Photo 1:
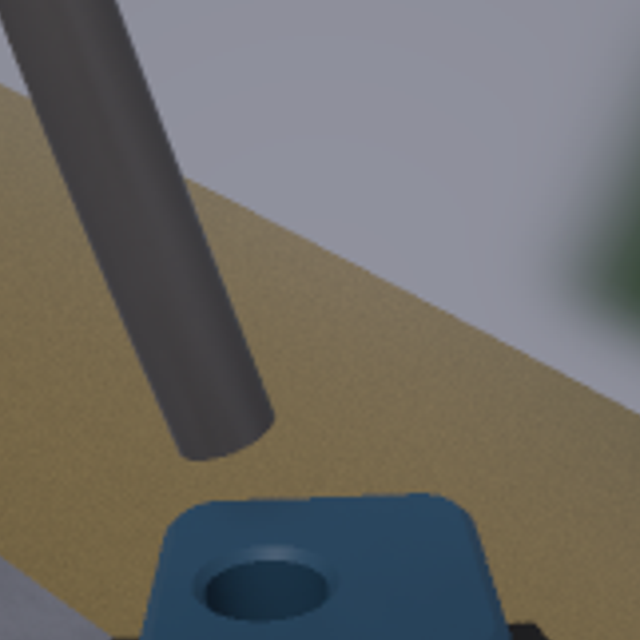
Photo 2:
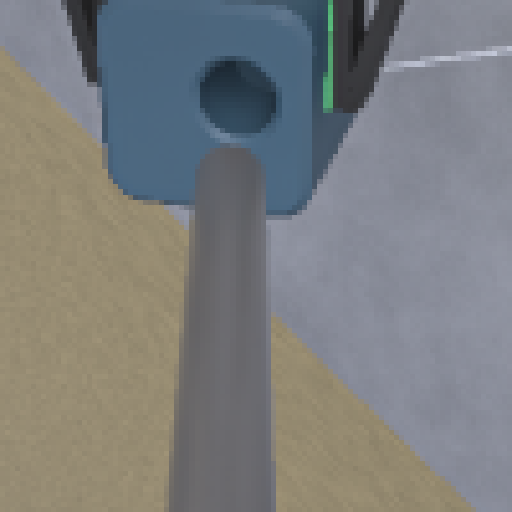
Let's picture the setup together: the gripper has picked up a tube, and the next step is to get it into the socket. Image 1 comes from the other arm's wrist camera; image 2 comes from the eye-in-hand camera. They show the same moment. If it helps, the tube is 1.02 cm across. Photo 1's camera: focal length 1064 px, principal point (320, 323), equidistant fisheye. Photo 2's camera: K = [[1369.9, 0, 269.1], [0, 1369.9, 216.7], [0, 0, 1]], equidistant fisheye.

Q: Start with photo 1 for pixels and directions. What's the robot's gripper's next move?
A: Tilt the tube's rear end 17° to the right and 3° away from the viewer, pivoting on its tip. Shift the tube 2.8 mm to the right and 6.1 mm toward the viewer. Then guide it straight in.
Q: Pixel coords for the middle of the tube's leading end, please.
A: (226, 432)
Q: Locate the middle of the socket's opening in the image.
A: (265, 581)
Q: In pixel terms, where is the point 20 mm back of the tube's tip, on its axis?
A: (151, 247)
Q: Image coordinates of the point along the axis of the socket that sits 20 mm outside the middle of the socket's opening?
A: (254, 391)
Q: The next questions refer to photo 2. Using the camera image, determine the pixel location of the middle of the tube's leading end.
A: (230, 179)
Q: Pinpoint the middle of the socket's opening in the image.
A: (235, 101)
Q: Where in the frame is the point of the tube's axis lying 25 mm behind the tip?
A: (227, 255)
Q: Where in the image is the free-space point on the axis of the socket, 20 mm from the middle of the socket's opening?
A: (192, 158)
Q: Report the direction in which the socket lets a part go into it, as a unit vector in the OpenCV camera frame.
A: [0.27, -0.46, 0.85]
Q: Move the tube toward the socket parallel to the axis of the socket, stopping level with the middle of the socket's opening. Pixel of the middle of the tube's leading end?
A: (256, 139)
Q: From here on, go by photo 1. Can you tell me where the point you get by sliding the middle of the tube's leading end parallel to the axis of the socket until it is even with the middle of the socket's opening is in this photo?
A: (235, 553)
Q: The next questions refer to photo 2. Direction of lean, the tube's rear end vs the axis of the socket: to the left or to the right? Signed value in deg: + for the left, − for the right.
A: -17
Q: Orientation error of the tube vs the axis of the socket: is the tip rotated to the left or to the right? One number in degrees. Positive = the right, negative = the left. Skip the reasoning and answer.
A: -17
